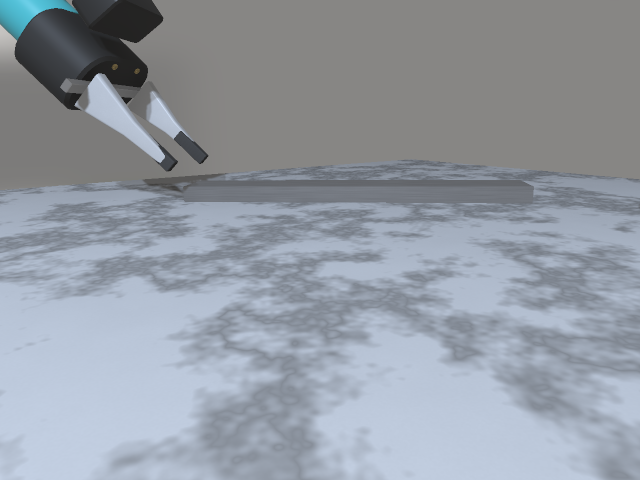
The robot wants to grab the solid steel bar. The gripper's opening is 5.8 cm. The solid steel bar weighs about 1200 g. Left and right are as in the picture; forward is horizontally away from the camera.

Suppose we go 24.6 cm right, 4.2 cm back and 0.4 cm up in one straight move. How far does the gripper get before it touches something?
All the way
